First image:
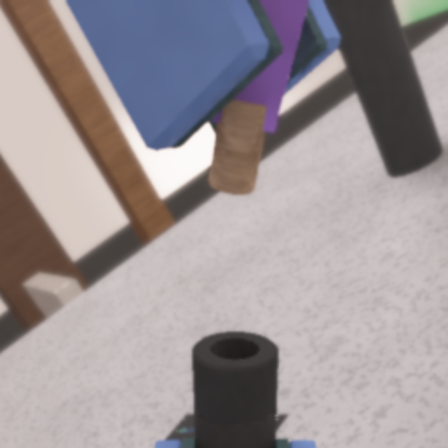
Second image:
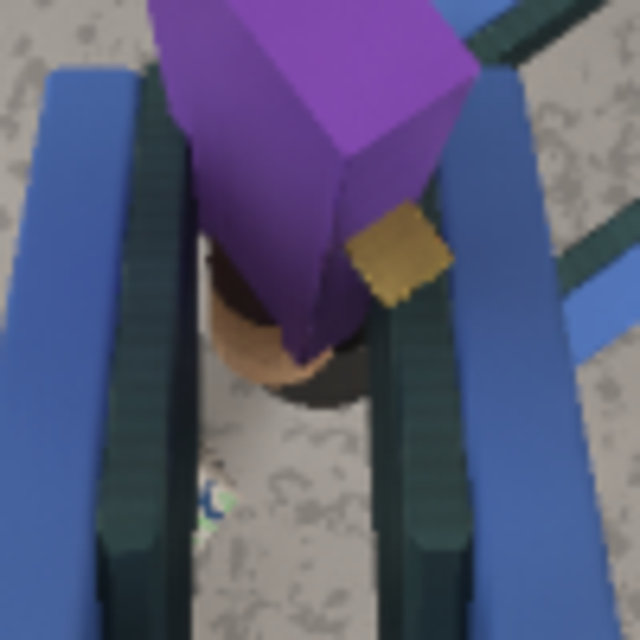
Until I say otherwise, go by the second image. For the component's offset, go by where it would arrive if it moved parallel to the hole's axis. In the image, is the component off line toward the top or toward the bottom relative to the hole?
Toward the bottom
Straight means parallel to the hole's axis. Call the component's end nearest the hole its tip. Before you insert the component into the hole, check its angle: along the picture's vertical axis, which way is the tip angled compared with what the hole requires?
Down
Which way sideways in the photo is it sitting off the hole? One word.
left
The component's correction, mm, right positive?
3.2 mm
